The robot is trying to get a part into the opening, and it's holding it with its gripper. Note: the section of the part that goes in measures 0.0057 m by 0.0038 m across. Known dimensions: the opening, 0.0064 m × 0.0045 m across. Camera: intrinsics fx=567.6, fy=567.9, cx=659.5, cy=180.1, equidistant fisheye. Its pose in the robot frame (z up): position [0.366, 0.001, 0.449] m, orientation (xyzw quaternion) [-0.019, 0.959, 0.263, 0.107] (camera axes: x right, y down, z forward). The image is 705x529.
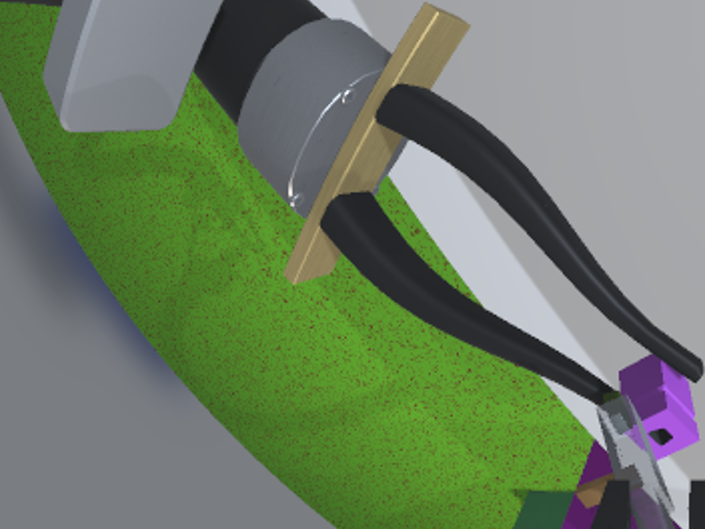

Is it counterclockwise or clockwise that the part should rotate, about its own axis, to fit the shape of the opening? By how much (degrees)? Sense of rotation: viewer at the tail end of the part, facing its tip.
Hard to tell from this view: somewhere between 0.0° and 31.0° counterclockwise. A closer look or another angle would help.
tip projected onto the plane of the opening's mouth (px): [614, 390]
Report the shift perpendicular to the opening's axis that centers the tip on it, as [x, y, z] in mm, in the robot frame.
[-10.3, 16.8, -0.9]
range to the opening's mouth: 14.2 cm
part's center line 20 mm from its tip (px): [634, 461]
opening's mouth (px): [661, 436]
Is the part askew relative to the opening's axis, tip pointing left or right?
left
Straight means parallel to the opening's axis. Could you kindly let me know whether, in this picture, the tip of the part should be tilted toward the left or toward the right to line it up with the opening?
The tip should be tilted toward the right.
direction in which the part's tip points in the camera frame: [-0.25, -0.28, 0.93]
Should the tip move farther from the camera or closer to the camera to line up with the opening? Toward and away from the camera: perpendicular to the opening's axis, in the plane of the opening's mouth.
farther
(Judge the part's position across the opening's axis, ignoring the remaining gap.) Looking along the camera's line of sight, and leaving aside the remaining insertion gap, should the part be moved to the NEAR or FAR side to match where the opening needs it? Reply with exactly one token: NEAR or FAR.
FAR
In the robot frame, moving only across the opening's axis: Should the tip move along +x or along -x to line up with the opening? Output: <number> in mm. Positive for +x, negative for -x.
-10.3
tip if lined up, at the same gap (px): [662, 445]
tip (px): [614, 399]
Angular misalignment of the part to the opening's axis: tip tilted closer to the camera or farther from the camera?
farther
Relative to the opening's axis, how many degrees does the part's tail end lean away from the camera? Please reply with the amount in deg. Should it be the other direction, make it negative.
-5.4
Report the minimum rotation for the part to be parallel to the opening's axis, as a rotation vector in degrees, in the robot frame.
[-6, 10, 0]
